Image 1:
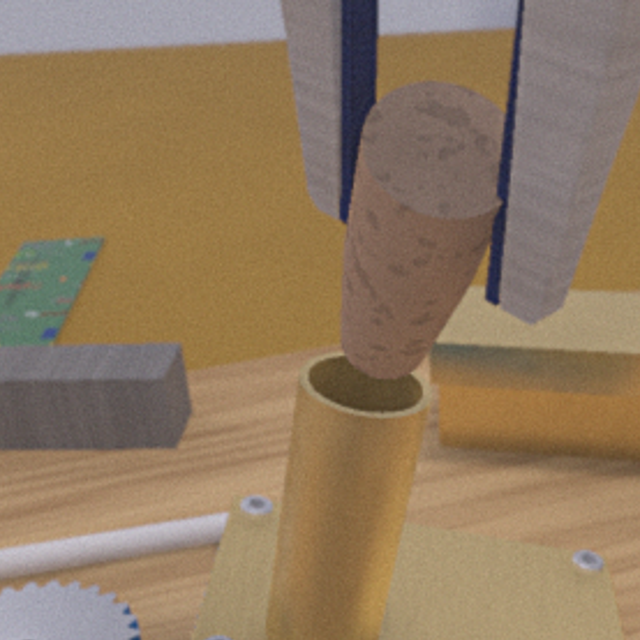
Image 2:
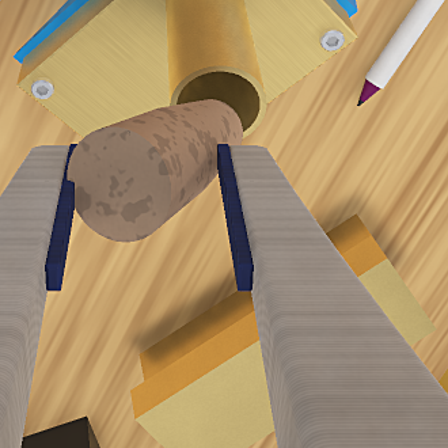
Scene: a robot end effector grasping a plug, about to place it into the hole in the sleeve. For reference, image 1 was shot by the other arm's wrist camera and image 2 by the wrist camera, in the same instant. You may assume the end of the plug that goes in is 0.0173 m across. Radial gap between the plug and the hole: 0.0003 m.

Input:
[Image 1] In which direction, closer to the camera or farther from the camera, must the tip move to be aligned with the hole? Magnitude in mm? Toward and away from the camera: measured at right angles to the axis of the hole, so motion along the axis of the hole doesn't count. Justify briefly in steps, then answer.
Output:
Image 1: tip at (384, 339), hole at (365, 383)
Image 2: tip at (212, 130), hole at (218, 106)
Let g be the gap along the axis, d the offset away from image 1's camera, and s the offset to the right in image 1
s ≈ 1.6 mm
In image 1 it looks 6.7 mm out along the axis: 0.89 g + 0.46 d = 6.7
In image 2 it looks -1.8 mm across the axis (right is positive): 0.55 d - 0.83 s = -1.8
Solving: g = 8.0 mm, d = -0.9 mm
So: 0.9 mm farther

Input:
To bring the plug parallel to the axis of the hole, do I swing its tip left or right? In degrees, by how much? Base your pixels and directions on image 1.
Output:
3° right

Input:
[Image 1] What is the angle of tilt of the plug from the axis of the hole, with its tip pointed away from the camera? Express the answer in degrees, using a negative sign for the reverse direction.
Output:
34
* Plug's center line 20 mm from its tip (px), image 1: (408, 262)
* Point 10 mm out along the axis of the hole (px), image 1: (376, 323)
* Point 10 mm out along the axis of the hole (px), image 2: (222, 135)
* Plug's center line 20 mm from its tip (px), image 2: (173, 152)
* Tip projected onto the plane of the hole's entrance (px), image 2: (209, 107)
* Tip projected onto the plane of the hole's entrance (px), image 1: (375, 387)

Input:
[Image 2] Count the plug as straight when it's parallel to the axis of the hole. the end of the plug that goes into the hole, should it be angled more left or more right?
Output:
left

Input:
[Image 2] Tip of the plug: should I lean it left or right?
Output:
Left.
